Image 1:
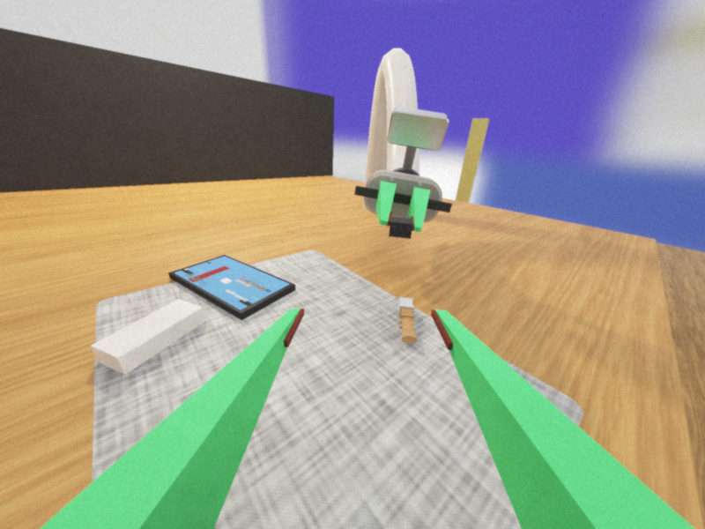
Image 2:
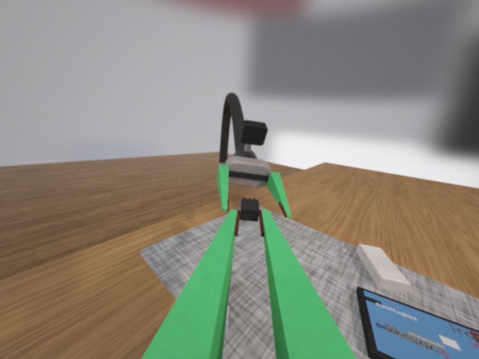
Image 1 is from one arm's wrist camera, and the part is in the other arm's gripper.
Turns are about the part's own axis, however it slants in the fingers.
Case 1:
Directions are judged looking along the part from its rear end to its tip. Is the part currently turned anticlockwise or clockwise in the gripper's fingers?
Clockwise
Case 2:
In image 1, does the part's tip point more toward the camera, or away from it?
Toward
